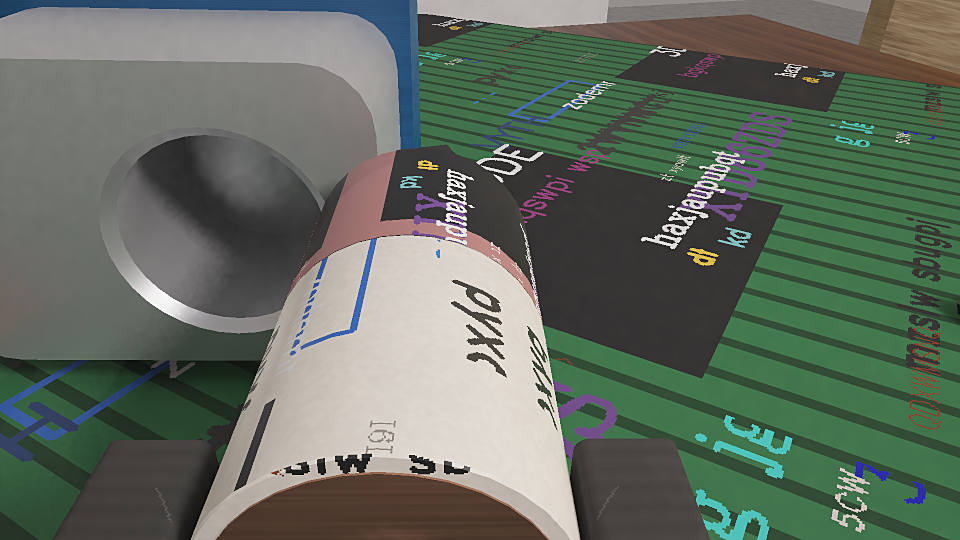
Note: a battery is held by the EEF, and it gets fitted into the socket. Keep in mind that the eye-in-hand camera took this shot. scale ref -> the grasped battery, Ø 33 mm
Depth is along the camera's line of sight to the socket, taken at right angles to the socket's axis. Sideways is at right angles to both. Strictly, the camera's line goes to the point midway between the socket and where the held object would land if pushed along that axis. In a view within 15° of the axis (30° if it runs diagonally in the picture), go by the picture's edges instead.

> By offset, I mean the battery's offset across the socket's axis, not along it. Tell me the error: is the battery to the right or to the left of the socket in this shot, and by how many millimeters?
To the right, 30.5 millimeters

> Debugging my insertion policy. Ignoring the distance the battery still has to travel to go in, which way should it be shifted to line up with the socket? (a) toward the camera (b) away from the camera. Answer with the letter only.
b
